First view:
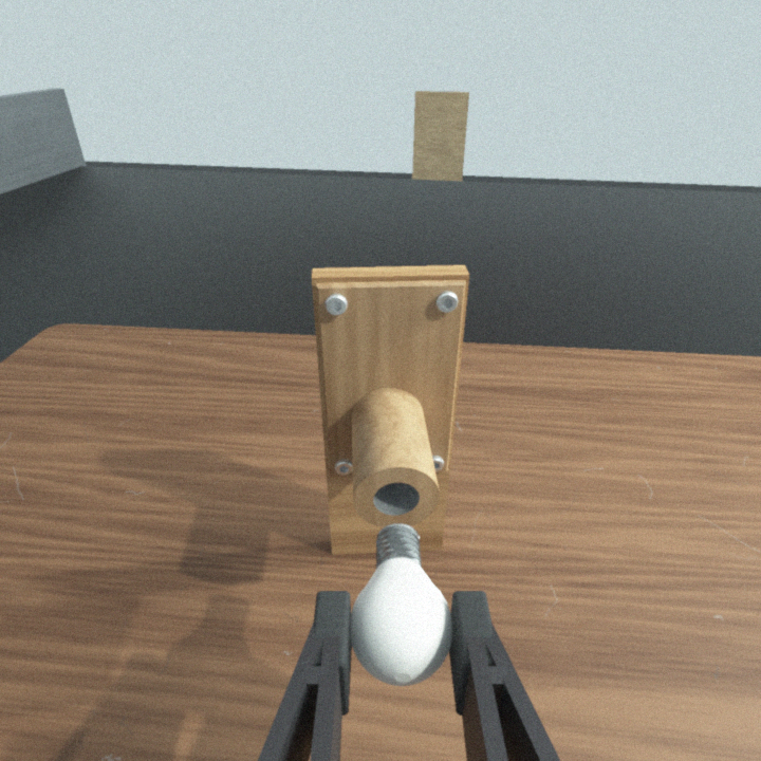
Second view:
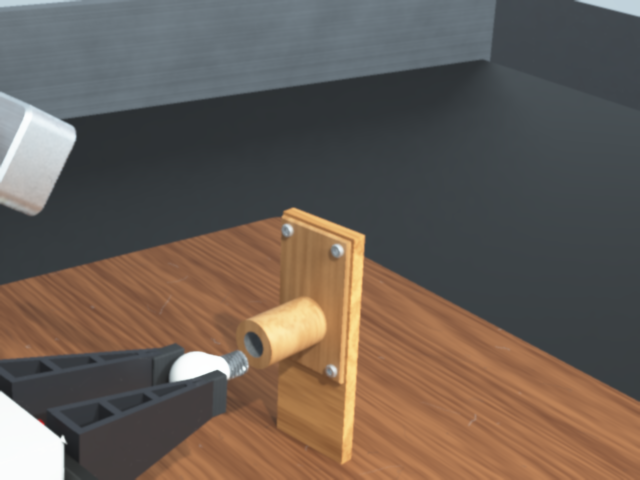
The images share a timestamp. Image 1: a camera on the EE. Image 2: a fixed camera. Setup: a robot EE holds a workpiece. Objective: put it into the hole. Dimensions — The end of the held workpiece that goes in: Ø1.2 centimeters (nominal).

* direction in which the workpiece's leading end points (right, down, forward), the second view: [0.73, -0.21, 0.65]
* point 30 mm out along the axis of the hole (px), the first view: x=407, y=595
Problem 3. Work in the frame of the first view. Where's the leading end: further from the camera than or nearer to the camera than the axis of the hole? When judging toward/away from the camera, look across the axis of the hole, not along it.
further
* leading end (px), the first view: x=397, y=537
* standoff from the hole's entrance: 0.8 cm
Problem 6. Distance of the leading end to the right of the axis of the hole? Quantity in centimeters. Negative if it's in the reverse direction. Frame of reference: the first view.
-0.1
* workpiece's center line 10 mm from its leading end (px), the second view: x=224, y=368
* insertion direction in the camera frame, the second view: [0.69, -0.27, 0.68]
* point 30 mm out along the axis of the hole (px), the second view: x=205, y=366
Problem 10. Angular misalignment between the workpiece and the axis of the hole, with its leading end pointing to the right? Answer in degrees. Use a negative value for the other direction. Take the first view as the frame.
3
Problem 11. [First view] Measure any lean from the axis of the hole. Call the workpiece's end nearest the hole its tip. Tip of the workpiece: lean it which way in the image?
Left
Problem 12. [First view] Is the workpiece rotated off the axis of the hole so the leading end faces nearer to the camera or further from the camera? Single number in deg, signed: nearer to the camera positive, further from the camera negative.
-3
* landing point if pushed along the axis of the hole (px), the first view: x=395, y=515
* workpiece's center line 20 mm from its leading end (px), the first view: x=400, y=602
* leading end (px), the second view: x=240, y=362
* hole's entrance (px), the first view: x=396, y=499
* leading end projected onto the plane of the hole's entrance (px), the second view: x=253, y=356
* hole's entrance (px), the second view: x=253, y=344
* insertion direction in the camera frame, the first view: [-0.06, -0.55, 0.84]
